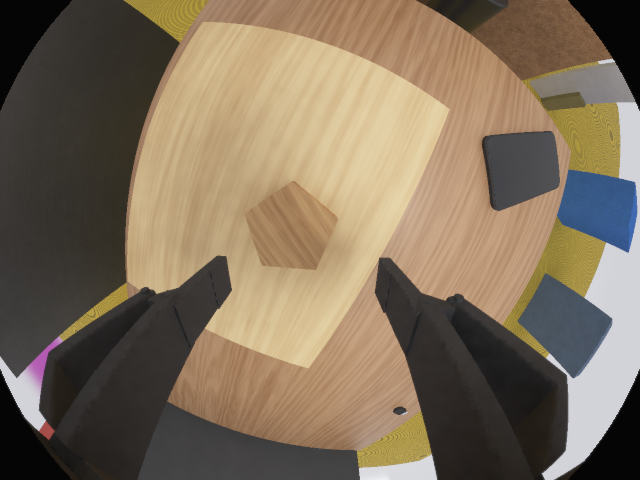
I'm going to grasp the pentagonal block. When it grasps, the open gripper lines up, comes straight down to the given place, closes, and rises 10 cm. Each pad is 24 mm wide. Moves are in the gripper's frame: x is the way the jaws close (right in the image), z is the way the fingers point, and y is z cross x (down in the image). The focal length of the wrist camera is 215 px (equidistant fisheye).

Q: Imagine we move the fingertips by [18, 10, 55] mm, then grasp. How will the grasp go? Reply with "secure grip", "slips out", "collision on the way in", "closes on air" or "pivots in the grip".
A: collision on the way in
